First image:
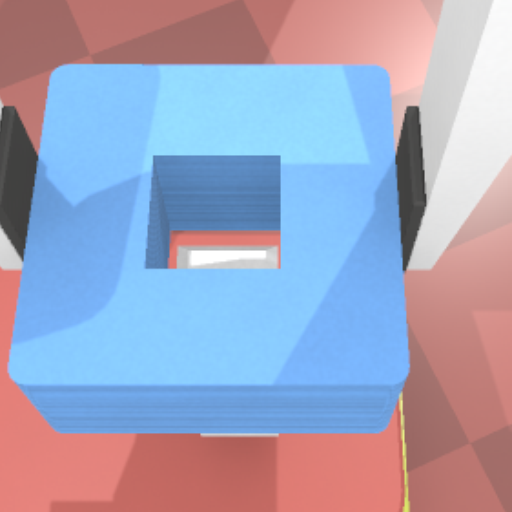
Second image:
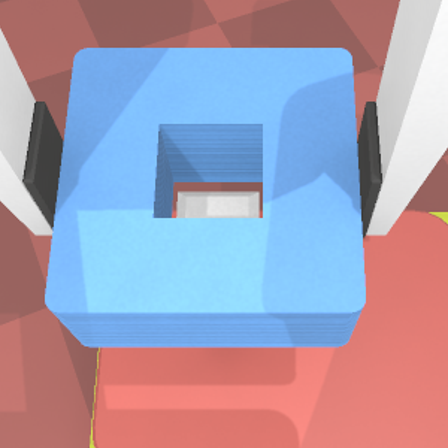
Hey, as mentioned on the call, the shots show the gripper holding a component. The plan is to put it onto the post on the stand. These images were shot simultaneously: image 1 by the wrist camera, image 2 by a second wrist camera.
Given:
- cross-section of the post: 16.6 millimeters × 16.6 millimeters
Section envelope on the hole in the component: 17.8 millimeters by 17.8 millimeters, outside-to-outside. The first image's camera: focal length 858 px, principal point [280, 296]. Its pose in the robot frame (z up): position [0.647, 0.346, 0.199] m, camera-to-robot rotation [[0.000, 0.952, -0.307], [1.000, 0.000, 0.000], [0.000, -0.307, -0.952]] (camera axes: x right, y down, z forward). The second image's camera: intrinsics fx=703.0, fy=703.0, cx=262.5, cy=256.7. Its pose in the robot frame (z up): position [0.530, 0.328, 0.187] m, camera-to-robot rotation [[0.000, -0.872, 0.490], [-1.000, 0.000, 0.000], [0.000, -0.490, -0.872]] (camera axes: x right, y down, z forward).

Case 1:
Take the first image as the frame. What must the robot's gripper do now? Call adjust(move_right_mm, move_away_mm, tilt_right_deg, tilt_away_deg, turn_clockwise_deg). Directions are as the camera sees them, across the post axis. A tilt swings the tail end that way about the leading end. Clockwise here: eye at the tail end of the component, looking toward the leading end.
adjust(0.2, -0.2, 0, 0, 0)
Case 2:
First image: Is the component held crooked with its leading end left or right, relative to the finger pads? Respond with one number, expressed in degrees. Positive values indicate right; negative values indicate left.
0
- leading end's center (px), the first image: [224, 279]
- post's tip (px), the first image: [225, 285]
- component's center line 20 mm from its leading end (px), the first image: [215, 214]
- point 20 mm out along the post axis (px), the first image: [217, 221]
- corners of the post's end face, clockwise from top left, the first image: [188, 250], [265, 250], [264, 321], [184, 321]
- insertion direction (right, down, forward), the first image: [0.00, 0.43, 0.90]
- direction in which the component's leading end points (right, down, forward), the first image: [0.00, 0.43, 0.90]
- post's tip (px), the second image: [216, 225]
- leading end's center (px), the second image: [217, 222]
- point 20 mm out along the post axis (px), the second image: [209, 176]
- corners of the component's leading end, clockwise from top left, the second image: [100, 113], [340, 113], [351, 347], [76, 347]
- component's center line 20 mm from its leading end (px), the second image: [209, 173]
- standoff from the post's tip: 1.6 mm
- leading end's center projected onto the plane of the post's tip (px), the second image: [217, 225]
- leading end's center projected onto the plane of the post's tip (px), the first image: [224, 284]
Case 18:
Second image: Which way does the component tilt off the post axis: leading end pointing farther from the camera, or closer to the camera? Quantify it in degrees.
0°
